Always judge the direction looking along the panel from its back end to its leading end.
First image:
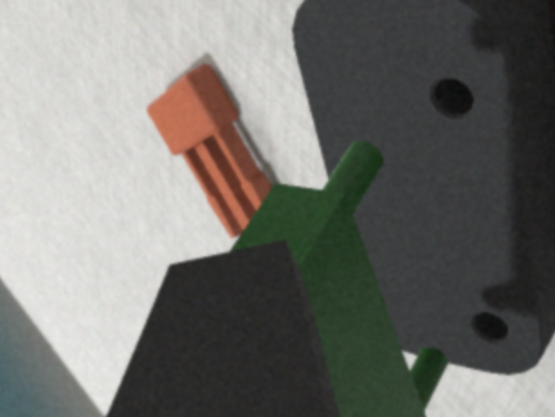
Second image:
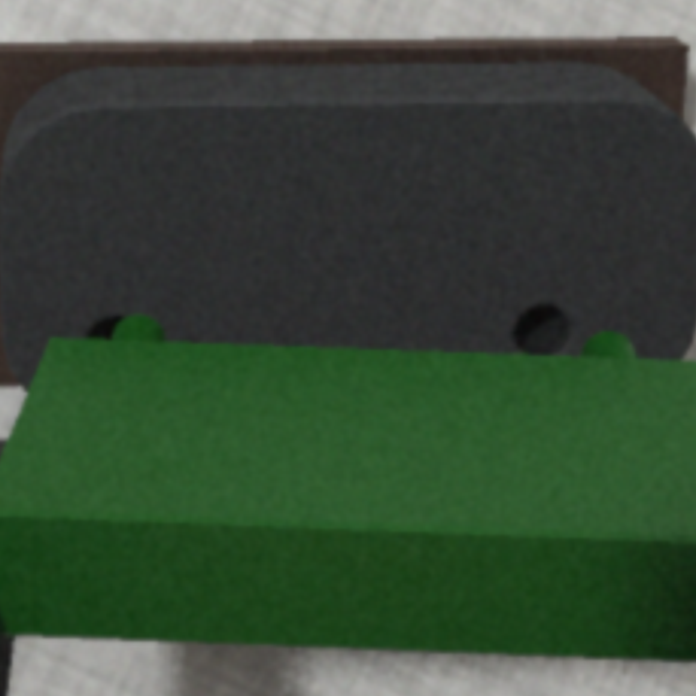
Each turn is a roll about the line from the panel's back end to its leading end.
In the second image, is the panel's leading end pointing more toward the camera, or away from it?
Away
